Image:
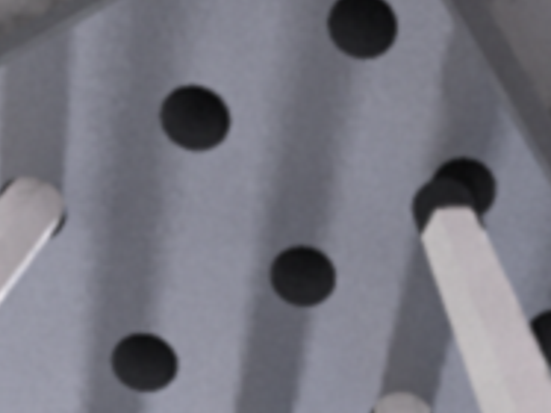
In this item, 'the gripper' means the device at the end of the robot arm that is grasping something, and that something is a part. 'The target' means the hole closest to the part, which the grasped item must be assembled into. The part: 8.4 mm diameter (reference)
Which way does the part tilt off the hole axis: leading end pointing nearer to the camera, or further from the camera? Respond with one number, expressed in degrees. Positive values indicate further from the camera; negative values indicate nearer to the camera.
+2
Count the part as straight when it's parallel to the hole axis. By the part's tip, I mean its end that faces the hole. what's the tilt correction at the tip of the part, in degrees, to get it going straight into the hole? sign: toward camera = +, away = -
+2°
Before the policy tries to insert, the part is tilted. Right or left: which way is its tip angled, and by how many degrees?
Left, 8 degrees
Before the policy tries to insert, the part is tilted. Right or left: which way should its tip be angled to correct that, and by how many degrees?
Right, 8 degrees
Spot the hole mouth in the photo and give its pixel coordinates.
(463, 189)
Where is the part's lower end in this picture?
(441, 205)
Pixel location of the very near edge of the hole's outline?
(465, 157)
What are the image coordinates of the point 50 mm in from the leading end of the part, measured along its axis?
(493, 334)
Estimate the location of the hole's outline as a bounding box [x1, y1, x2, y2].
[430, 157, 496, 220]
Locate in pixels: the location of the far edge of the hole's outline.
(461, 220)
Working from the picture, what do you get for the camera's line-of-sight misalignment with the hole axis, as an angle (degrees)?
17 deg
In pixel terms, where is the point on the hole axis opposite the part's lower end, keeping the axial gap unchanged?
(463, 204)
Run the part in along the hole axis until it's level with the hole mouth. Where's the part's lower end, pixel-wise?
(443, 190)
